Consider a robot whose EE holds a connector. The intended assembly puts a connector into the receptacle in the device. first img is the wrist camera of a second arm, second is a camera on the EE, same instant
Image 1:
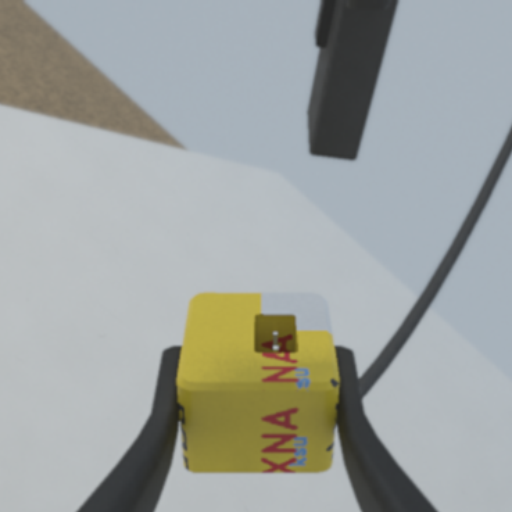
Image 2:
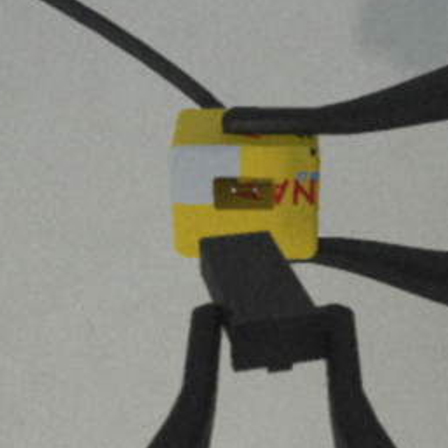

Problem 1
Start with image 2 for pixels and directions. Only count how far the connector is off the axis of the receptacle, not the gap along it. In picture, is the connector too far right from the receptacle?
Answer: No
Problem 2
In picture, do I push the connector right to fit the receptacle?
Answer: Yes
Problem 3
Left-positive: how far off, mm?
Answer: 0.9 mm
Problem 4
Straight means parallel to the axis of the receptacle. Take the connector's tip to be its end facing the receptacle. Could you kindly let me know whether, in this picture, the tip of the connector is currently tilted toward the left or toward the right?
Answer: The tip is tilted toward the left.
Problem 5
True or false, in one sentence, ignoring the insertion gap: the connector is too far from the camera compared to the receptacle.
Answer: False, it is not too far from the camera.
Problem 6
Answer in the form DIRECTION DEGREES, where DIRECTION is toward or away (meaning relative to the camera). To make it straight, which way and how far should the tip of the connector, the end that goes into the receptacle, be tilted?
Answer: toward 8
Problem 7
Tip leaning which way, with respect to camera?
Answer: Away from the camera.
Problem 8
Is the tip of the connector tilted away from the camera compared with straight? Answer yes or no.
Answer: yes
